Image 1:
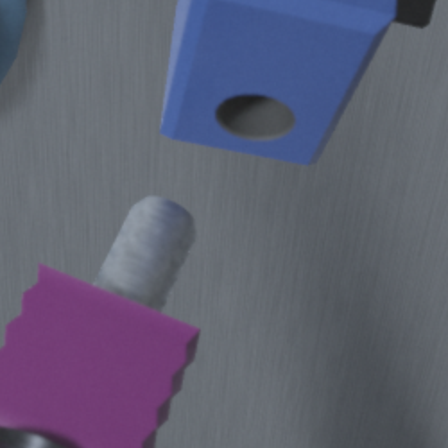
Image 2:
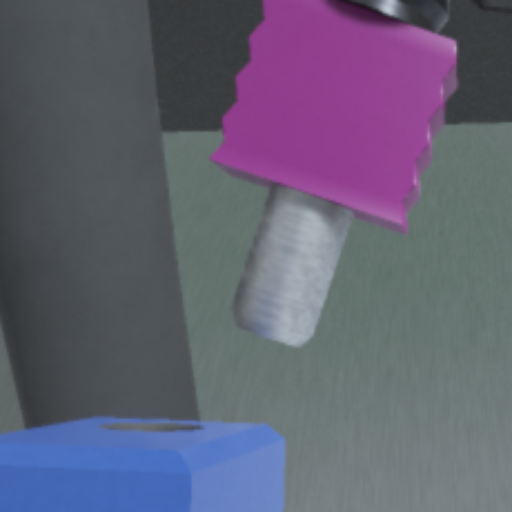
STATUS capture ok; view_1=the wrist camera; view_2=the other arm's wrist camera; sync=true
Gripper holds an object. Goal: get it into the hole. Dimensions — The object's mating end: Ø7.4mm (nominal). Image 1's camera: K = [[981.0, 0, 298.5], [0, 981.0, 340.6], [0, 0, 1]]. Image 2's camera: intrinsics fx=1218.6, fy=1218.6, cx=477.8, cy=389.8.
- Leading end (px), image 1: (168, 213)
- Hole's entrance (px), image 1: (255, 118)
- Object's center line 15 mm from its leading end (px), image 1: (110, 334)
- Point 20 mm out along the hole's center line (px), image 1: (238, 297)
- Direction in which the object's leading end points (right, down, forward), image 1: [0.34, -0.86, 0.37]
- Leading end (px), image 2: (267, 336)
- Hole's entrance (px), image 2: (151, 426)
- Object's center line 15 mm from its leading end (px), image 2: (321, 172)
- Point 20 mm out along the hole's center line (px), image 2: (157, 175)
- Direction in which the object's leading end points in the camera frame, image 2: [-0.32, 0.95, 0.03]
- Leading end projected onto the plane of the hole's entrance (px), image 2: (264, 421)
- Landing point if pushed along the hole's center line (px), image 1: (176, 153)

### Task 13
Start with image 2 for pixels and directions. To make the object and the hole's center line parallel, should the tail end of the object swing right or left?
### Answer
Left

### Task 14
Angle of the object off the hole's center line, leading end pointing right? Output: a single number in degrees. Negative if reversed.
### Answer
-16.6

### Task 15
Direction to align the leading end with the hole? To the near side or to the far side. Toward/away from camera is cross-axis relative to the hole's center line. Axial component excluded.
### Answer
Near side

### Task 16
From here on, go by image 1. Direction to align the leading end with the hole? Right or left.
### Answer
Right

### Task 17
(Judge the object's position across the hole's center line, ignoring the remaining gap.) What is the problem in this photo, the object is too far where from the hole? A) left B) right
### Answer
A
